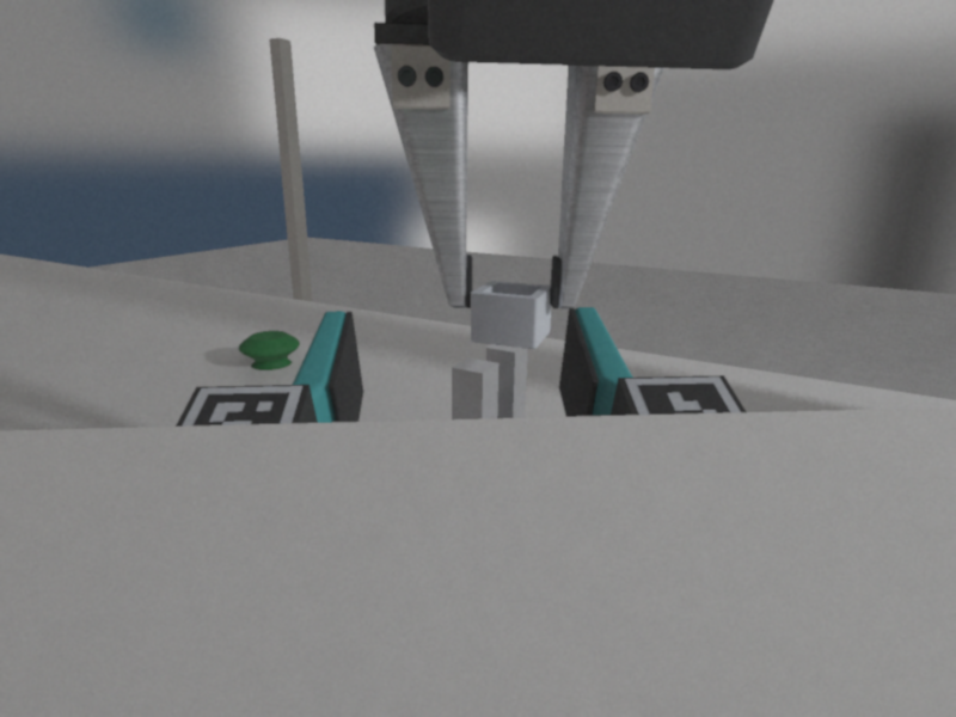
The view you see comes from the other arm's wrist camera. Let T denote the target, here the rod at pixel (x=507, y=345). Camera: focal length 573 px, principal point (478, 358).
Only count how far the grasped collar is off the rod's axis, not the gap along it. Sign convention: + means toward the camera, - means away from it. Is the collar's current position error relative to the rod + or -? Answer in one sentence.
The error is +.
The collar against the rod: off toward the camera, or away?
toward the camera
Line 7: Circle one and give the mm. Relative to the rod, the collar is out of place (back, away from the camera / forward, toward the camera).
Forward, toward the camera, 27.2 mm
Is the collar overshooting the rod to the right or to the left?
right
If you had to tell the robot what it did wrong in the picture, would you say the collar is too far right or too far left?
I'd say it's too far right.
